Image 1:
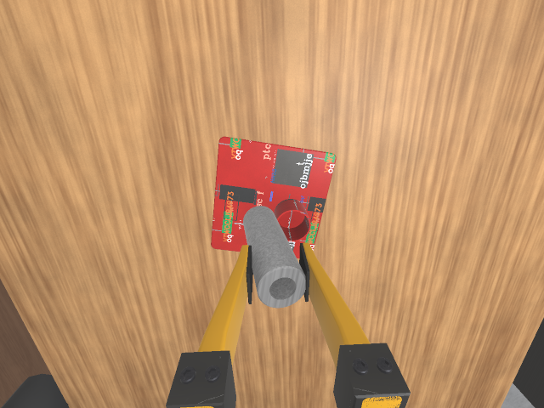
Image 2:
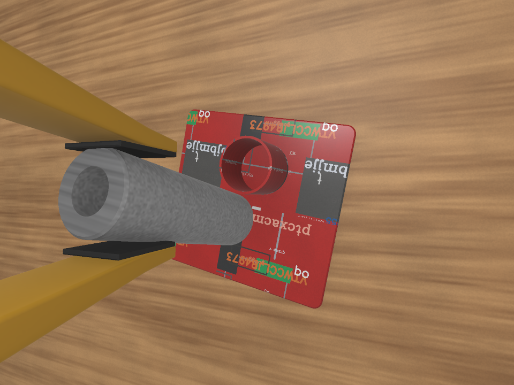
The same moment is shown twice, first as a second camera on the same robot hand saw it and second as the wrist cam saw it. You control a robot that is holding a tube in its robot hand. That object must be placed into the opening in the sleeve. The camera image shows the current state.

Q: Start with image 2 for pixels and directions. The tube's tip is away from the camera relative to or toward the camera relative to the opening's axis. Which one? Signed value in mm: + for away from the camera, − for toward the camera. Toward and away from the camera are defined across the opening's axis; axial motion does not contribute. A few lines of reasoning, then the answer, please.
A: Image 2: tip at (229, 218), opening at (244, 164)
Image 1: tip at (259, 221), opening at (293, 226)
Let g be the gap along the axis, d the offset away from image 2's camera, and s the offset downward in image 2
s ≈ 29.0 mm
In image 2 it looks 2.2 mm out along the axis: 0.45 g + 0.88 d - 0.17 s = 2.2
In image 1 it looks -11.0 mm out along the axis: 0.46 g - 0.86 d - 0.21 s = -11.0
Solving: g = 2.3 mm, d = 6.9 mm
Answer: 6.9

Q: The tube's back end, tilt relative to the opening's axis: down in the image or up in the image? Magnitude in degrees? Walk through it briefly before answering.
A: Tip at (229, 218)
50 mm back along its center line: (169, 206)
If it were straight, that would be at (166, 227)
The difference has a component of 20.5 px up in the image
At about 2.57 px/mm, that's 20.5 / 2.57 = 8.0 mm
Its back end leans asin(8.0 / 50) = 9° that way, so its tip points down in the image
Answer: 9° up

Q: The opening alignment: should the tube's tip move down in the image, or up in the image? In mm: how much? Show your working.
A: Tip at (229, 218), opening at (244, 164)
Gap along the axis ≈ 2.4 mm
Pushed straight in, it lands at (231, 218)
Its miss has a component of 54.0 px down in the image
Scale that way ≈ 1.86 px/mm
Offset = 54.0 / 1.86 = 29.0 mm
Answer: 29.0 mm up
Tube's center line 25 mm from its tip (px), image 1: (264, 235)
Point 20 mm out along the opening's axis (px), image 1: (295, 237)
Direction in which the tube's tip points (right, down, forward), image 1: [-0.19, -0.36, 0.91]
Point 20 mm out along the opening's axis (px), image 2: (226, 161)
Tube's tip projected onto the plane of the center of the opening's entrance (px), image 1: (259, 219)
